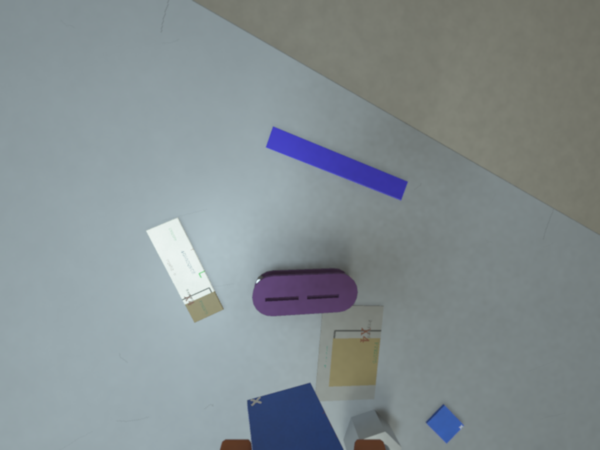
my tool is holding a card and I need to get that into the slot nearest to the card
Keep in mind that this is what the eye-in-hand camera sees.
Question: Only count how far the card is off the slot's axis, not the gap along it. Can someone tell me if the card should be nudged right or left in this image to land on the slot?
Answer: It should be nudged right.
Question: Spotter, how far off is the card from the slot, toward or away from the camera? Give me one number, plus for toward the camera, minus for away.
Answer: -1.5 mm
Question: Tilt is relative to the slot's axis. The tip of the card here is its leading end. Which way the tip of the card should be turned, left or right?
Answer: It should be turned to the right.
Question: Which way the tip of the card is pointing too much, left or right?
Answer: It points too much to the left.
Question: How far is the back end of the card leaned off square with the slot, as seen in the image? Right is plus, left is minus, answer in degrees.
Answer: 12°
